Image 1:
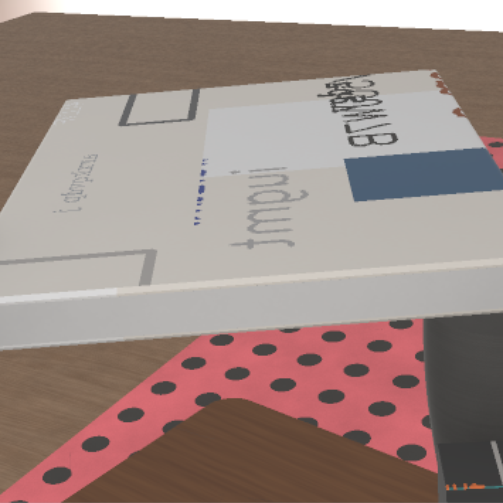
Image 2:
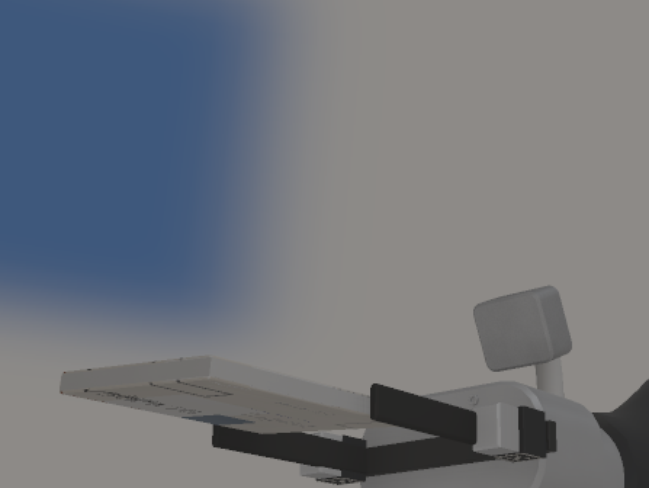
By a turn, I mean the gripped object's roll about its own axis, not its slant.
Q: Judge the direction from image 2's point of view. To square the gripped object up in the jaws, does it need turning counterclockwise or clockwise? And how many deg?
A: 5° counterclockwise

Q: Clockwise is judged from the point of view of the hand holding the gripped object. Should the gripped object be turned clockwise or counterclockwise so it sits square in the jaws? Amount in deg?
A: 5° clockwise

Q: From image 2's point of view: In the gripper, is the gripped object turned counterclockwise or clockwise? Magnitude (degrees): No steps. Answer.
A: 5° clockwise
